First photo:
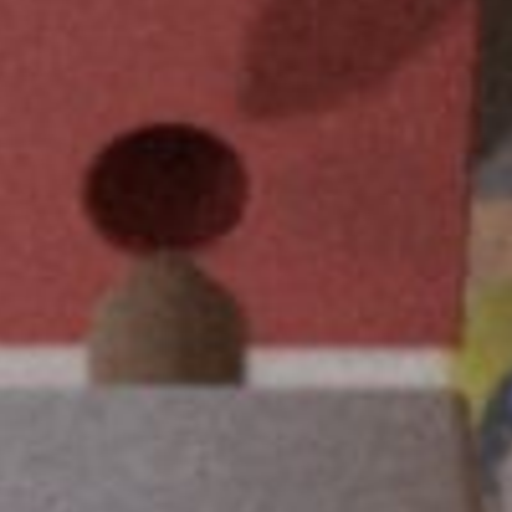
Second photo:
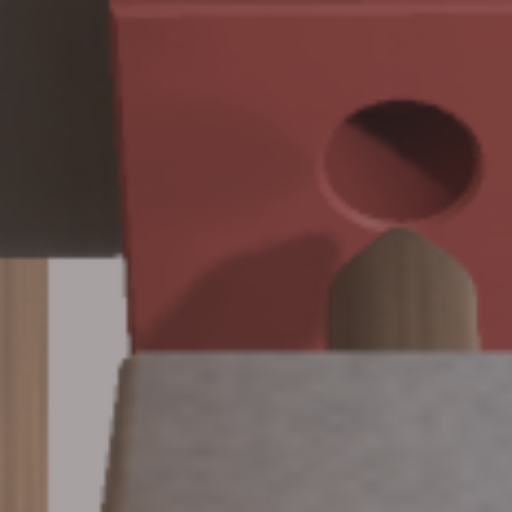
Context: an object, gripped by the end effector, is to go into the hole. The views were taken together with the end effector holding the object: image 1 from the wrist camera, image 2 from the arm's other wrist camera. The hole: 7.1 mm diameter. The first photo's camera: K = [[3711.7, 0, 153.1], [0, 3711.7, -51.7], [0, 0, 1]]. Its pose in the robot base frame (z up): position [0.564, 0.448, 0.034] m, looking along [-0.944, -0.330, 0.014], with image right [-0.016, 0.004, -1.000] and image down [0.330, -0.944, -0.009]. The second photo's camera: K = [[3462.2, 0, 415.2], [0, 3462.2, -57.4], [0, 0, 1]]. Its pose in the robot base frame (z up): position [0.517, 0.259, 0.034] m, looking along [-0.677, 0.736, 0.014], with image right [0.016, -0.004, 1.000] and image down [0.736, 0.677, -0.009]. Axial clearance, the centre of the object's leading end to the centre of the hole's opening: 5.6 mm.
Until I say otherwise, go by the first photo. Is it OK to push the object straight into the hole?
Yes. It's lined up and straight, so slide it straight in.
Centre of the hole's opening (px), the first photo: (170, 193)
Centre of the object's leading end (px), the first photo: (169, 271)
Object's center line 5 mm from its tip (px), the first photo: (168, 347)
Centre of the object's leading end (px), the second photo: (400, 245)
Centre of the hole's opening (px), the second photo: (400, 166)
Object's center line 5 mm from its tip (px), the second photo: (402, 315)
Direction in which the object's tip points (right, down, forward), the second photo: [-0.02, -0.55, 0.84]
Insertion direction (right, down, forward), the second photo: [-0.02, -0.55, 0.84]
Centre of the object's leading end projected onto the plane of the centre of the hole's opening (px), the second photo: (398, 169)
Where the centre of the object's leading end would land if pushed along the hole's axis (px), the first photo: (171, 190)
